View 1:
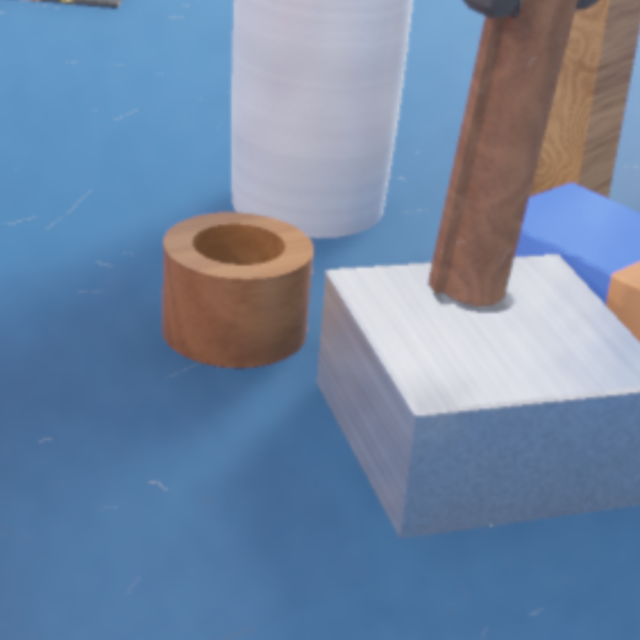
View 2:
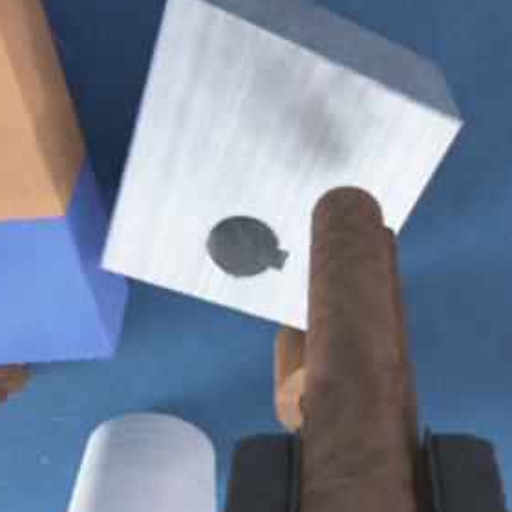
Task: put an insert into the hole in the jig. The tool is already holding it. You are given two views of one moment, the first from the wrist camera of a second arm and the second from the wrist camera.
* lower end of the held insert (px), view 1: [471, 291]
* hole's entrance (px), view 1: [479, 295]
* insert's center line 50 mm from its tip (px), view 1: [535, 12]
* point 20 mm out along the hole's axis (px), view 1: [492, 200]
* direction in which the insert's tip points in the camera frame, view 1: [-0.19, 0.87, 0.45]
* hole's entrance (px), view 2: [243, 248]
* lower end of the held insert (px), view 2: [347, 218]
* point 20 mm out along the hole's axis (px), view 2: [241, 316]
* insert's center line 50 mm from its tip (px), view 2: [354, 441]
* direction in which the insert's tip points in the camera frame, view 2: [0.00, -0.72, 0.70]
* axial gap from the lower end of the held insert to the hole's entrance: 12.3 mm
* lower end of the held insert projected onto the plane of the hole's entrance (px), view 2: [340, 180]
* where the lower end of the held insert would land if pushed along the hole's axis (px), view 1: [462, 352]
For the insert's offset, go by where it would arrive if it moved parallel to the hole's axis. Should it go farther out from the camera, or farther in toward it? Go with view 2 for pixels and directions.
Farther out from the camera, 13.1 mm.
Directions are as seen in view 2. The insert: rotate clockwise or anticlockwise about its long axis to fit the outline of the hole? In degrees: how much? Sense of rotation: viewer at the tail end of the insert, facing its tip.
clockwise, 1.9°
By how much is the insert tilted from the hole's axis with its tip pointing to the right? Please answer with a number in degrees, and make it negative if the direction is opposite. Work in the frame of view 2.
4.2
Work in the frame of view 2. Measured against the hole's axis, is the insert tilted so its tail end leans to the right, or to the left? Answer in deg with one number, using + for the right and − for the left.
-4.2
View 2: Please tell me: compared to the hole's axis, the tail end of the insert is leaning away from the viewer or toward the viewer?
toward
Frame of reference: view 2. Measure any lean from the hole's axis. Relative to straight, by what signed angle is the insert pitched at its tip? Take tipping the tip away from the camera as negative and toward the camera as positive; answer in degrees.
-2.4°
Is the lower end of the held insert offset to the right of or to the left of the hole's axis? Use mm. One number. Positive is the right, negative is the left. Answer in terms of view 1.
-1.5
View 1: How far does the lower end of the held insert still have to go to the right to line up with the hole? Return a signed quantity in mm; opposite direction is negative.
1.5
